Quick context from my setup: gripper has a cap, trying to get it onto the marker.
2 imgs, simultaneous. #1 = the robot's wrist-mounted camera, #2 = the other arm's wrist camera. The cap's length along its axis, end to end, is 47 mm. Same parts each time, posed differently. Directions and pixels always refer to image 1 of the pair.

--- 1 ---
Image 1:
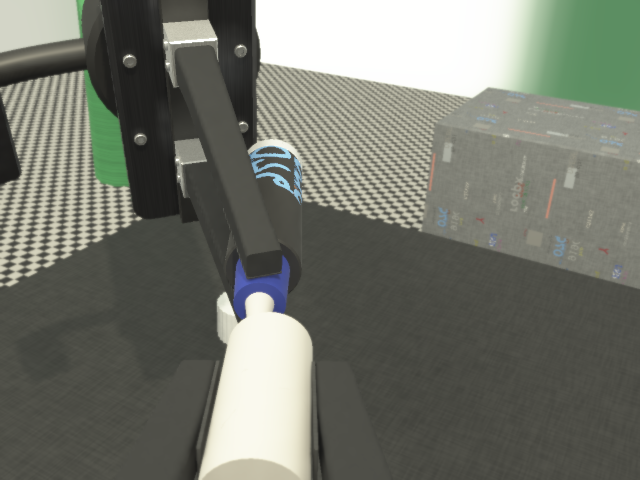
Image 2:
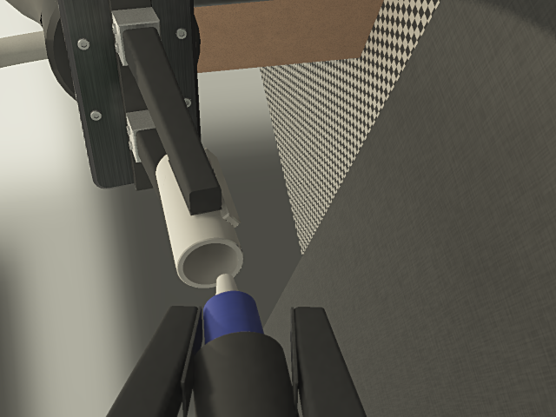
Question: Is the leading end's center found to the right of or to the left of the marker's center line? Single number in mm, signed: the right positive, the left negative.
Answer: 3.5
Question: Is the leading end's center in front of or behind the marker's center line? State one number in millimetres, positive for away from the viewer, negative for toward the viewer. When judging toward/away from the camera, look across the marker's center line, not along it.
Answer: -3.3
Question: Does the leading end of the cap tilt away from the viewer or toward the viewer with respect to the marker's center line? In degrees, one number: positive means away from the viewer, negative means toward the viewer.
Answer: 6

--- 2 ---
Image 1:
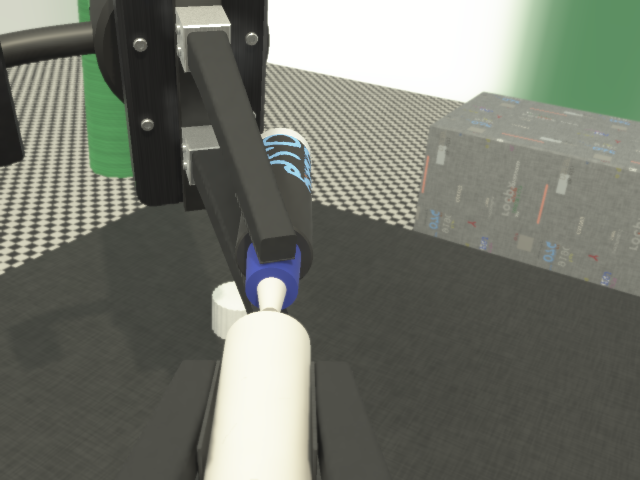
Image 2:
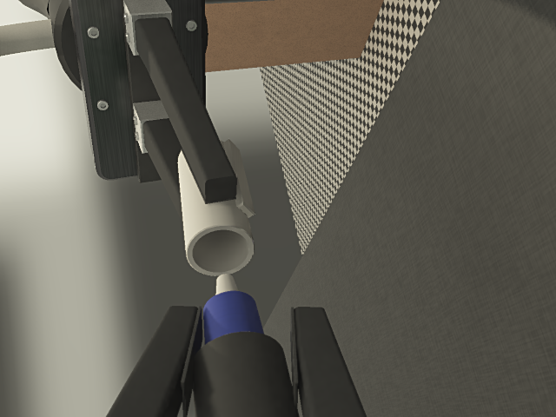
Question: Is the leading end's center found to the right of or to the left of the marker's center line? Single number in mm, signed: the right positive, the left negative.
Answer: 0.0
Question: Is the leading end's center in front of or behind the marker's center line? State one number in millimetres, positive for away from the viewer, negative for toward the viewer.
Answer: 0.0
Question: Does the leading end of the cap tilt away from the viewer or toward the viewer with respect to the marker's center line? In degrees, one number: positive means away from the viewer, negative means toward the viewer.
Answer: 0
